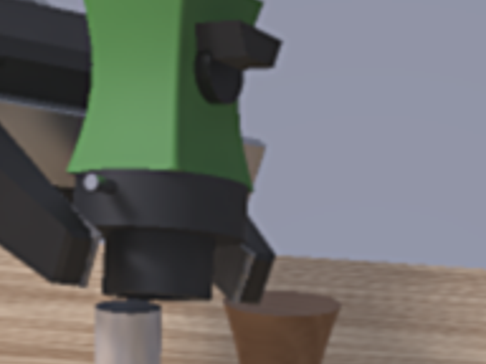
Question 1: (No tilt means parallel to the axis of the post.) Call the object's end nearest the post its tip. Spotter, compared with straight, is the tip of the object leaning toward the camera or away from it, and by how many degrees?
Toward the camera, 16°

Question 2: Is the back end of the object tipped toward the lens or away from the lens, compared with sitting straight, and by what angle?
Away from the lens, 16°

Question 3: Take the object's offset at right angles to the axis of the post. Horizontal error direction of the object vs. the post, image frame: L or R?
R

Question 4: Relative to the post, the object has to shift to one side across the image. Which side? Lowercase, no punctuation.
left

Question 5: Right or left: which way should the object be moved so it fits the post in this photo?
left

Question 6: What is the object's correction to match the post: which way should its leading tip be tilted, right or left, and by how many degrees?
Right, 2 degrees

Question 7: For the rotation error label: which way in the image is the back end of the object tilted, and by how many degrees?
Right, 2°

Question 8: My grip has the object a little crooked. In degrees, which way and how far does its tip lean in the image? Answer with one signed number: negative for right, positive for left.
2°
